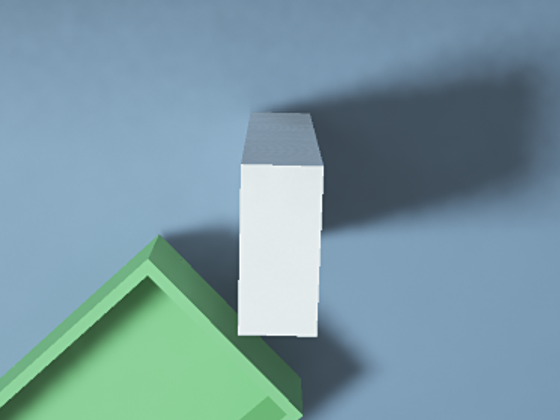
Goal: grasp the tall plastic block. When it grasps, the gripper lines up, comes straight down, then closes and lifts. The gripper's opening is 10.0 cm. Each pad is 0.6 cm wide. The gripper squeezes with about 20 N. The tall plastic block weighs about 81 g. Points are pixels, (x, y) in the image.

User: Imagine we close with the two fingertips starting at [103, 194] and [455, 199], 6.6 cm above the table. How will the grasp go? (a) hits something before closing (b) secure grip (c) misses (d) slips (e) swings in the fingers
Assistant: b
